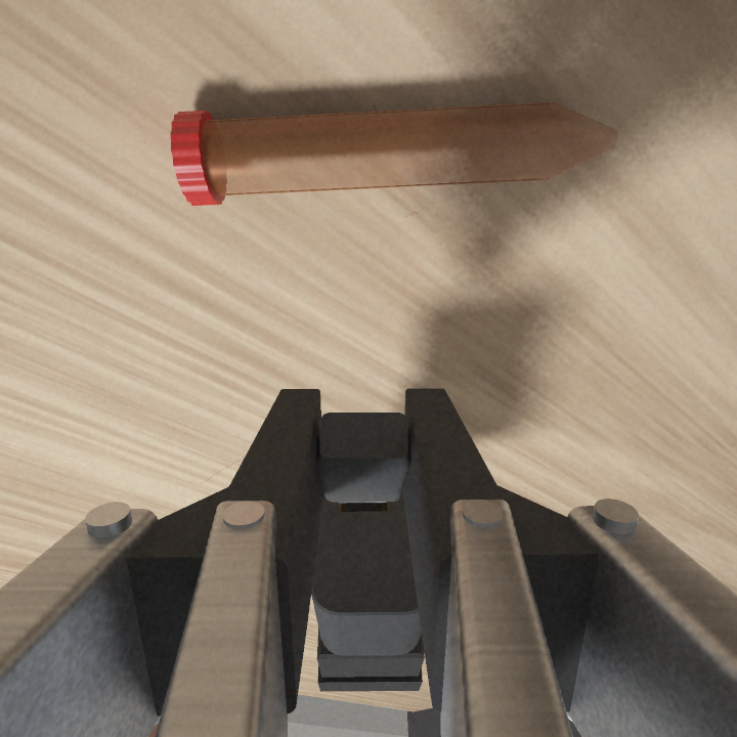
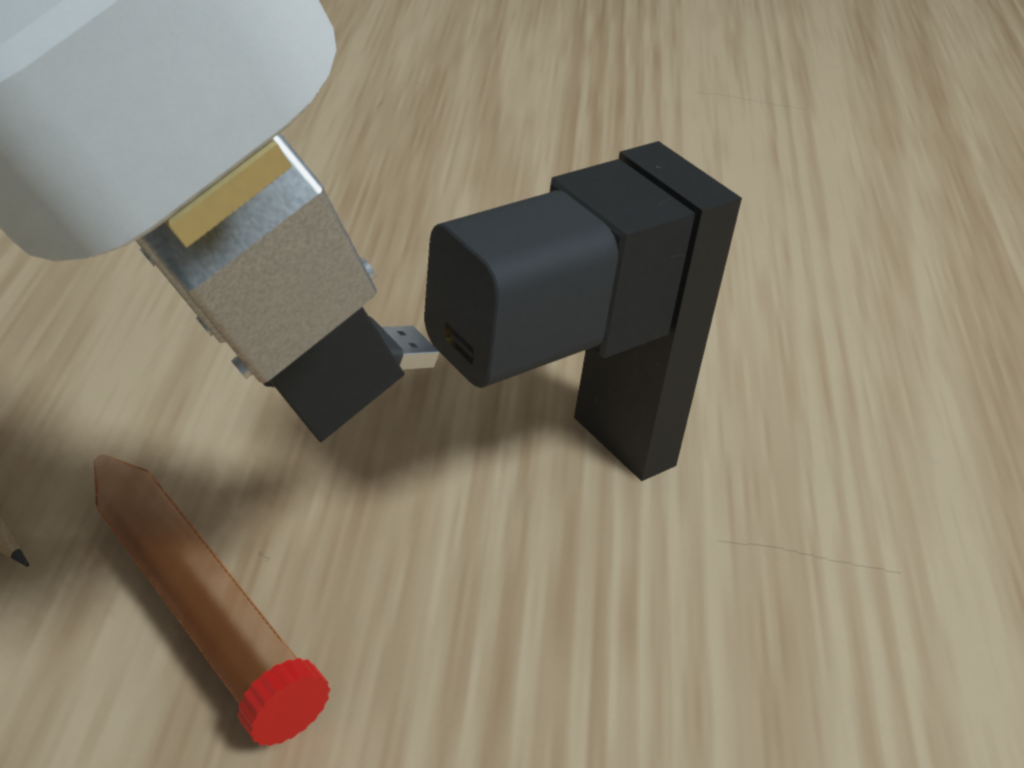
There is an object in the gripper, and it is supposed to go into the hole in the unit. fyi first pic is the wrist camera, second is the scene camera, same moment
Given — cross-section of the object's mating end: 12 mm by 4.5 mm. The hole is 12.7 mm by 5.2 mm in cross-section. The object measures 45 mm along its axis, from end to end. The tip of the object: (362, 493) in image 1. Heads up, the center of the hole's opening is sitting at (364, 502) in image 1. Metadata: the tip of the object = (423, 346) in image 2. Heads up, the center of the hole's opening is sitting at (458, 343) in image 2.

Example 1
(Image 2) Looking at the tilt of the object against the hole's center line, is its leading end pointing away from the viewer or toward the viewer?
Away

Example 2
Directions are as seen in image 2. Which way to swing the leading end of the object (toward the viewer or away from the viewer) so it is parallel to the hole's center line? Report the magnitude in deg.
Toward, 11°

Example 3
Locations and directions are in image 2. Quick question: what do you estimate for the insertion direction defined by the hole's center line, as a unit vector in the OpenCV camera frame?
[0.81, -0.30, 0.50]

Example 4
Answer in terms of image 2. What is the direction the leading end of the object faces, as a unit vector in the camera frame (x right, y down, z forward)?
[0.75, -0.06, 0.65]

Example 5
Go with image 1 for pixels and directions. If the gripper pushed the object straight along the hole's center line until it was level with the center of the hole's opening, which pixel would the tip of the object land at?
(362, 513)

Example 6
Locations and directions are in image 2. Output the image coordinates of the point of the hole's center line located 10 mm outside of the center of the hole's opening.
(424, 355)

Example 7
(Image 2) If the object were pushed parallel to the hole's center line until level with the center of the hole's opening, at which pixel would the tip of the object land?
(460, 333)

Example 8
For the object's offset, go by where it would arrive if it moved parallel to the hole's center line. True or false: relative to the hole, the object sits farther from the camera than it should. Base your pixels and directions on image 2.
False

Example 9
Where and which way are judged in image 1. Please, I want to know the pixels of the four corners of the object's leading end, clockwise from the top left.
(337, 484), (386, 484), (387, 502), (337, 503)

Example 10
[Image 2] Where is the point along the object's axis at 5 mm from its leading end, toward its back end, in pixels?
(406, 347)

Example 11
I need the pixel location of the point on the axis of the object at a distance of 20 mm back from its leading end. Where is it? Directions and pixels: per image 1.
(362, 473)

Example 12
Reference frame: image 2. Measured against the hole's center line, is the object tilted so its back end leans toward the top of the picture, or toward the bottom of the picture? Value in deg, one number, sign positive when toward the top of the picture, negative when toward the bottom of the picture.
12

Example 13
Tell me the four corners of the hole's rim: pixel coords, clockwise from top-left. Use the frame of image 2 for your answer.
(445, 321), (474, 348), (472, 365), (444, 337)

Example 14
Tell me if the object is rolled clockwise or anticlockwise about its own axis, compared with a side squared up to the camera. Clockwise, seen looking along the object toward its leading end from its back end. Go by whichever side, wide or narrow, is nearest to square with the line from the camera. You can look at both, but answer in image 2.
Clockwise

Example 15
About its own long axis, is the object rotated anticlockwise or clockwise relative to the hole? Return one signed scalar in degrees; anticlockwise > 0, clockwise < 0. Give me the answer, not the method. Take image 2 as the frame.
0

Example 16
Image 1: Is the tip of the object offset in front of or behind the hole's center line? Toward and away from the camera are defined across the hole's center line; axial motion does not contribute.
In front

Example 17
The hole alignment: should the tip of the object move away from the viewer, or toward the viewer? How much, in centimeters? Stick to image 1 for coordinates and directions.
Away, 0.3 cm
